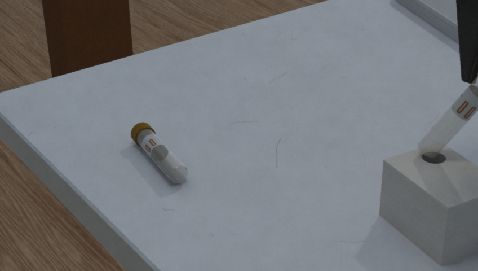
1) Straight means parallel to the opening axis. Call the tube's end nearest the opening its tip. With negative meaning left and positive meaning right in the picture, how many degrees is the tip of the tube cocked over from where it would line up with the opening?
-32°

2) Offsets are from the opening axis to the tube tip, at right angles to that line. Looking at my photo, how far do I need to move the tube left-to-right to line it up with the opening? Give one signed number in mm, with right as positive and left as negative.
+5.8 mm
